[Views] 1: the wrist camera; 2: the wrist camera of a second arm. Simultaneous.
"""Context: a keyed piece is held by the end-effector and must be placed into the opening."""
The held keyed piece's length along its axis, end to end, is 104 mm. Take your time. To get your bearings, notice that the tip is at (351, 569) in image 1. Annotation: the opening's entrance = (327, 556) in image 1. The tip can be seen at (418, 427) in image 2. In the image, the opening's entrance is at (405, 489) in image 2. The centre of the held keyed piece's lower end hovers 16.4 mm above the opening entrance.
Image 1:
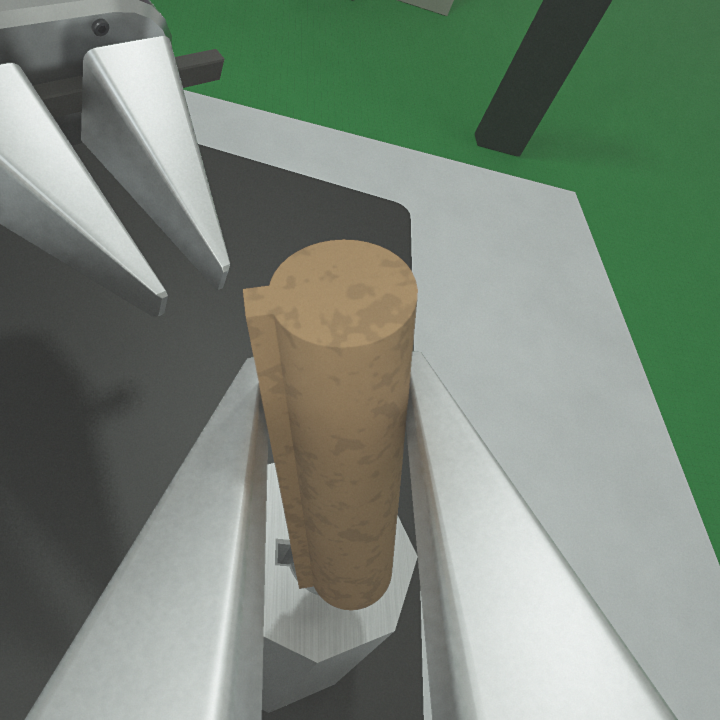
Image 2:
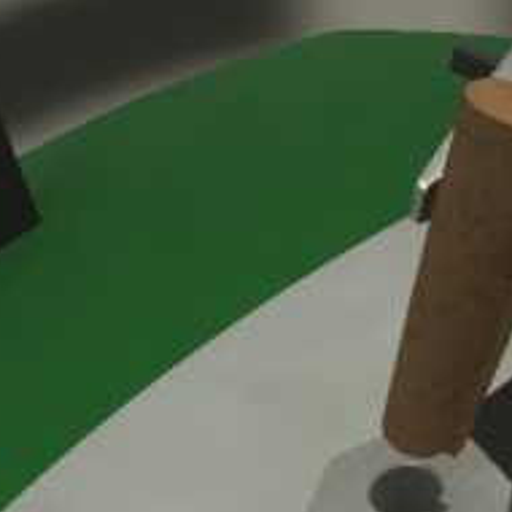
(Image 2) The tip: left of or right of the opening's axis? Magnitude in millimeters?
6 mm right
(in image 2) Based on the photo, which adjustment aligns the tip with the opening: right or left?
left
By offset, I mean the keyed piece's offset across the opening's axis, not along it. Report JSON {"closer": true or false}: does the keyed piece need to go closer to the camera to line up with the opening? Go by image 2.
{"closer": true}
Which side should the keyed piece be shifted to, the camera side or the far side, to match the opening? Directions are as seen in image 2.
The camera side, 8 mm.
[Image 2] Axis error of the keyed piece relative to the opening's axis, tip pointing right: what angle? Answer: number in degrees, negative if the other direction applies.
-13.2
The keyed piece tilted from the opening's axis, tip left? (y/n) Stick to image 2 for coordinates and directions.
yes
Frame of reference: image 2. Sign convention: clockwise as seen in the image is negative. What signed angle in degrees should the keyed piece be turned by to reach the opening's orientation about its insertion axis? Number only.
-7.7
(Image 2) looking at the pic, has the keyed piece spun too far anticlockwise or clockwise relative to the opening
anticlockwise
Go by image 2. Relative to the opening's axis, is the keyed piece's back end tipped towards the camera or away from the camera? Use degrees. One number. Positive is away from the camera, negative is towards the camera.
-12.9
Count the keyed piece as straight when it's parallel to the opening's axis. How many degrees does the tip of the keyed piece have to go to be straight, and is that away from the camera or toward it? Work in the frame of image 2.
12.9°, toward the camera
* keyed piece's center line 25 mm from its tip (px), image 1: (350, 527)
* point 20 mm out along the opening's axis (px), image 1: (348, 526)
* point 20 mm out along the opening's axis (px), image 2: (399, 440)
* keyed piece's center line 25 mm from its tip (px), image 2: (435, 372)
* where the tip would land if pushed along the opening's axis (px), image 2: (422, 467)
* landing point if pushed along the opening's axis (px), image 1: (333, 591)
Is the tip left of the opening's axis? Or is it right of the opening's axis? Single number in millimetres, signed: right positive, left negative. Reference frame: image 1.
2
